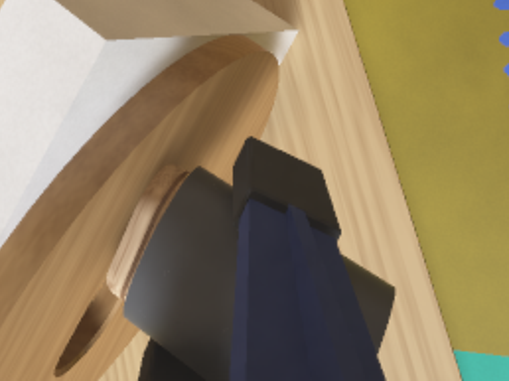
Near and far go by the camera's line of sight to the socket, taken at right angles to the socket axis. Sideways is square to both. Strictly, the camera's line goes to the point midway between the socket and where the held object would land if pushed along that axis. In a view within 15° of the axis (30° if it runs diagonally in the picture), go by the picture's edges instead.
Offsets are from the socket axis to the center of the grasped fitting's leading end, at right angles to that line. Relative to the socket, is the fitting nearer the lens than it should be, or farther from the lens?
Nearer

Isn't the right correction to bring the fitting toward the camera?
No

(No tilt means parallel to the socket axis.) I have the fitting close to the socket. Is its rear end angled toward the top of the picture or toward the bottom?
Top

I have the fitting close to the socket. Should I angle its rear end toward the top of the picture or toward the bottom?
Bottom

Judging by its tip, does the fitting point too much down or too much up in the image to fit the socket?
down

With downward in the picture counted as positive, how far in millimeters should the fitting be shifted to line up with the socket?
+17.5 mm
